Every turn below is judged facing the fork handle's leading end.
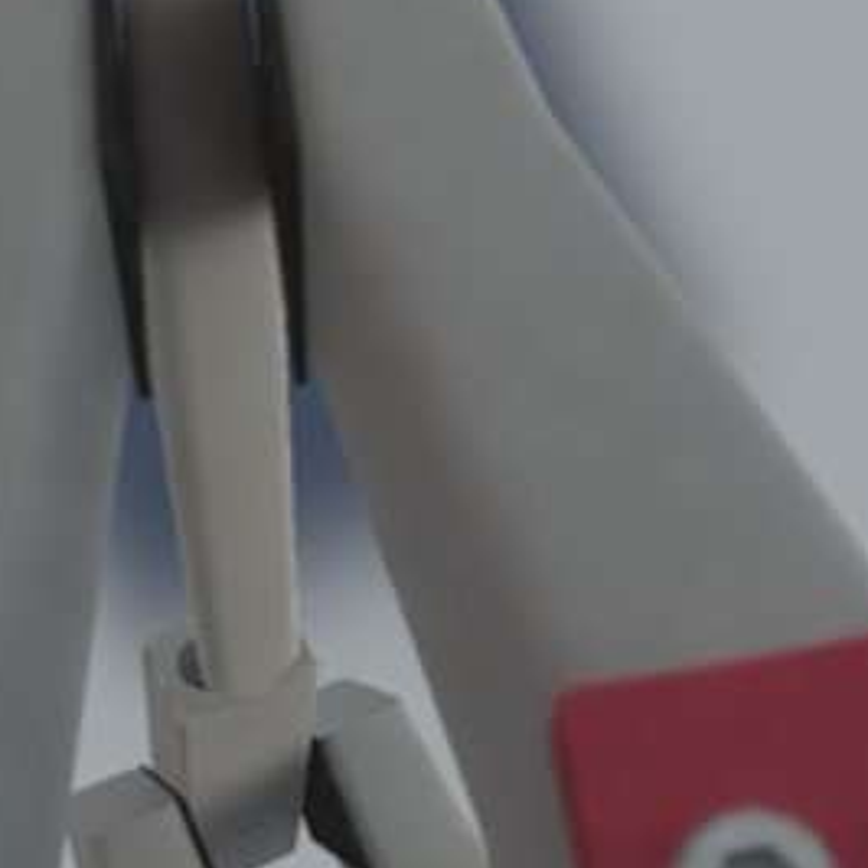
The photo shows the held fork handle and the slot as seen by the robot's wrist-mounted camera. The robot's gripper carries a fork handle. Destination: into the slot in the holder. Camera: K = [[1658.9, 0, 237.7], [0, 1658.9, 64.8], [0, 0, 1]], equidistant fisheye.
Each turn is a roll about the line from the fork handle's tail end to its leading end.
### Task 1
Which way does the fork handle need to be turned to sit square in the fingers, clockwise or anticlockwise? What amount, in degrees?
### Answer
anticlockwise, 23.7°
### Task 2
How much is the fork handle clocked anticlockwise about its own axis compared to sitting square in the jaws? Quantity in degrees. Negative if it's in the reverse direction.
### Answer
-23.7
